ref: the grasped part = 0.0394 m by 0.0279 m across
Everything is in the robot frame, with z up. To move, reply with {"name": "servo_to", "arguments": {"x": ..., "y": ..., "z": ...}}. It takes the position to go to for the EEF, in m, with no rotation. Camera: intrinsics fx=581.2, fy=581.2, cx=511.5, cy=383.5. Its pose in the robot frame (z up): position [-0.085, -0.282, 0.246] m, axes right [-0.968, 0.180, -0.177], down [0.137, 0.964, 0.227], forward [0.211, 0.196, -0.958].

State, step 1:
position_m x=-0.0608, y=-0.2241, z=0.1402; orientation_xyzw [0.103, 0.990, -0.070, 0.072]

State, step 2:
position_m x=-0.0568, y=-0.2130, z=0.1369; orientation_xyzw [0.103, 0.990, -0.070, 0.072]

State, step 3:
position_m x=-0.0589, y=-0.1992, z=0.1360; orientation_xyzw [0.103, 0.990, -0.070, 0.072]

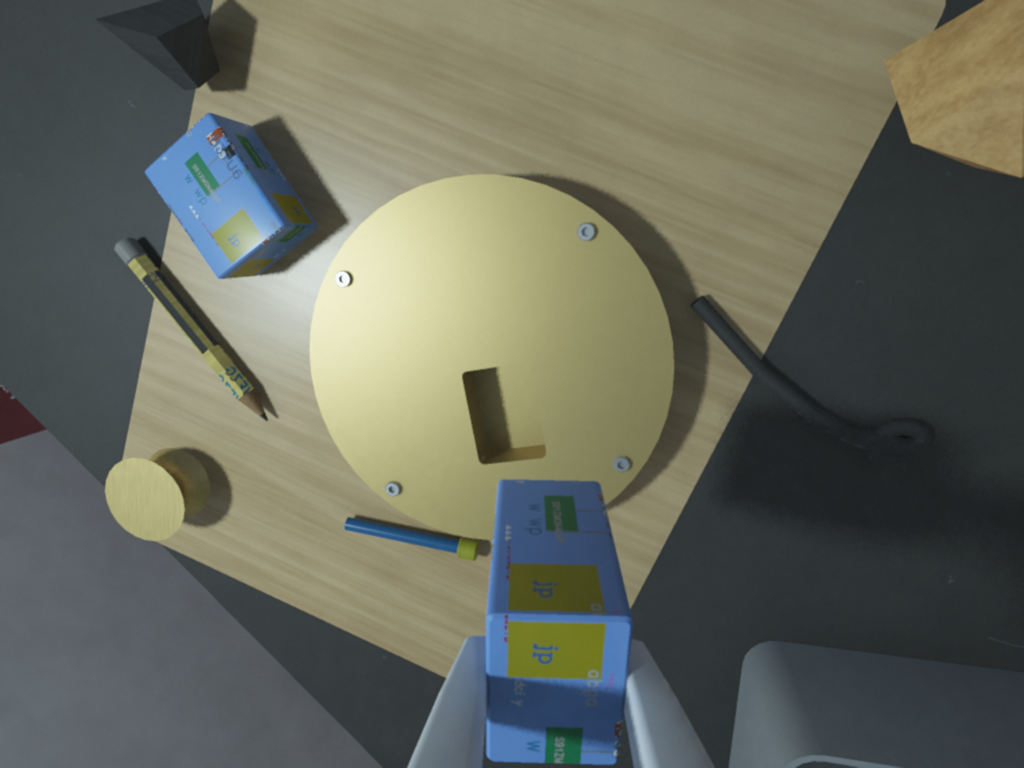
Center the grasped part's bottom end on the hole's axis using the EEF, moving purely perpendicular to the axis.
{"name": "servo_to", "arguments": {"x": -0.0346, "y": -0.2169, "z": 0.1360}}
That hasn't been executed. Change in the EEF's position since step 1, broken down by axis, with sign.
x=0.0019, y=0.0249, z=-0.0042
